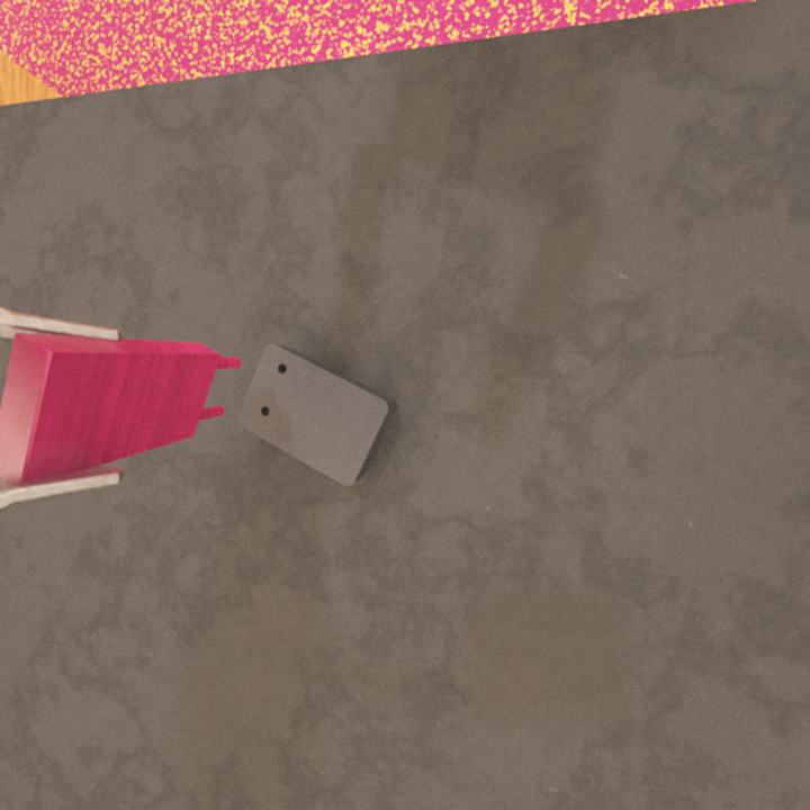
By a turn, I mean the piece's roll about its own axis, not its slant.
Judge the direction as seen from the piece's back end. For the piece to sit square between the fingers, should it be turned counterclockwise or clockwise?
Counterclockwise

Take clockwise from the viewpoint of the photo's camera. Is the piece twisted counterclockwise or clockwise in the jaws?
Clockwise

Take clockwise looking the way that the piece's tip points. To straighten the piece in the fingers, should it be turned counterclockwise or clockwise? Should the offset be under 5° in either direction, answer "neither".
Counterclockwise

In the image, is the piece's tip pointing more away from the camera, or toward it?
Away
